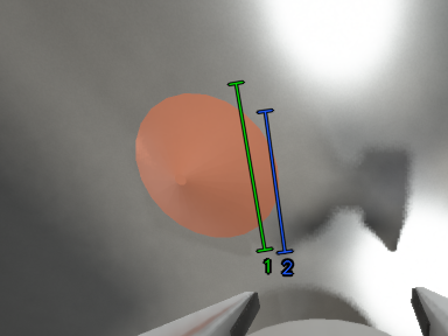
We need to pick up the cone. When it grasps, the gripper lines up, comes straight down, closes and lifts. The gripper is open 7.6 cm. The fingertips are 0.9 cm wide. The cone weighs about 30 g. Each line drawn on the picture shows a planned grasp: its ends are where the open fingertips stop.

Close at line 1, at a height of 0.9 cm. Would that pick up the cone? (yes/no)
no
